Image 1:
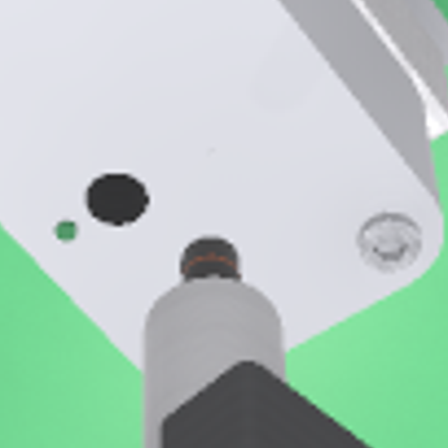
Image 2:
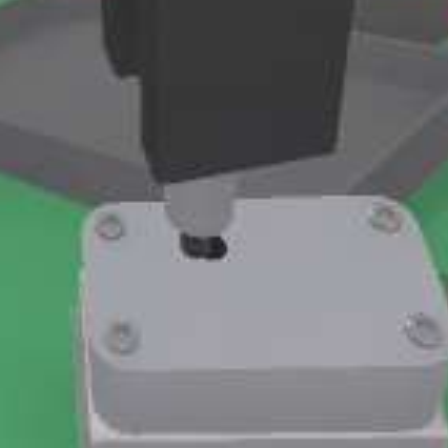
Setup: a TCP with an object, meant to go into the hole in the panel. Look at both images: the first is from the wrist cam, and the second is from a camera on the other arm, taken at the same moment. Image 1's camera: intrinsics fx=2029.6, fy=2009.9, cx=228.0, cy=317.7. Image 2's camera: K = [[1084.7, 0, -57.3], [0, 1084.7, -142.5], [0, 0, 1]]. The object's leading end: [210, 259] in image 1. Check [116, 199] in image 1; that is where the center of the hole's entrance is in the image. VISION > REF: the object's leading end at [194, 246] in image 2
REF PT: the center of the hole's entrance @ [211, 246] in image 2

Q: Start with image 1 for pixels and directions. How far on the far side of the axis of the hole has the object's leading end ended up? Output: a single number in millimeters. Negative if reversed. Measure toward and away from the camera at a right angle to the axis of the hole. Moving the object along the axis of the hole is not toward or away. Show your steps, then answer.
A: Image 1: tip at [210, 259], hole at [116, 199]
Image 2: tip at [194, 246], hole at [211, 246]
Let g be the gap along the axis, d the offset away from image 1's camera, and s the offset to the right in image 1
s ≈ 8.2 mm
In image 1 it looks 4.6 mm out along the axis: 0.56 g + 0.83 d - 0.03 s = 4.6
In image 2 it looks -2.7 mm across the axis (right is positive): -0.9 d - 0.43 s = -2.7
Solving: g = 10.0 mm, d = -0.9 mm
=> -0.9
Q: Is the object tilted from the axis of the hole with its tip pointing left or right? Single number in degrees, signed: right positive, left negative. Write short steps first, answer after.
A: Tip at [210, 259]
10 mm back along its center line: [212, 327]
If it were straight, that would be at [210, 331]
The difference has a component of 1.8 px right
At about 12.44 px/mm, that's 1.8 / 12.44 = 0.1 mm
Its back end leans asin(0.1 / 10) = 1° that way, so its tip points left
=> -1
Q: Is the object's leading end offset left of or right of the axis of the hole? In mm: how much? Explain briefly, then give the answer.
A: Tip at [210, 259], hole at [116, 199]
Gap along the axis ≈ 10.2 mm
Pushed straight in, it lands at [209, 193]
Its miss has a component of 92.7 px right
Scale that way ≈ 11.31 px/mm
Offset = 92.7 / 11.31 = 8.2 mm
=> right, 8.2 mm
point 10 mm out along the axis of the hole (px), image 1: [113, 264]
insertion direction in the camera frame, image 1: [-0.01, -0.60, 0.80]
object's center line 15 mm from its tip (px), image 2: [199, 192]
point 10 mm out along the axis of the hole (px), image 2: [213, 211]
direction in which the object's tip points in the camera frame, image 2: [0.09, 0.80, 0.60]
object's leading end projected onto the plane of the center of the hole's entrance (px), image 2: [193, 282]
